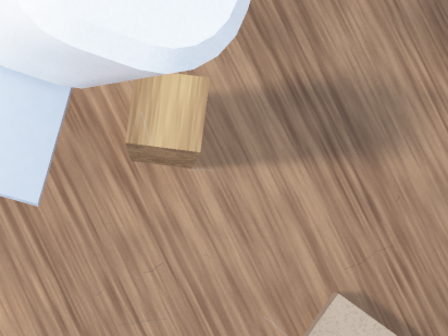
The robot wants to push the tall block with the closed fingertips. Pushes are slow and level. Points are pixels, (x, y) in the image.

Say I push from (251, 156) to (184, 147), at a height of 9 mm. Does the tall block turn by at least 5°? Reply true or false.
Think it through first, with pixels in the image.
In the image, it goes mostly left.
The center of mass is at (166, 123). Projected to the push's height, it's at (165, 132).
The push's line passes below the center of mass.
Pushing left, below the center of mass, turns it clockwise.
Answer: true
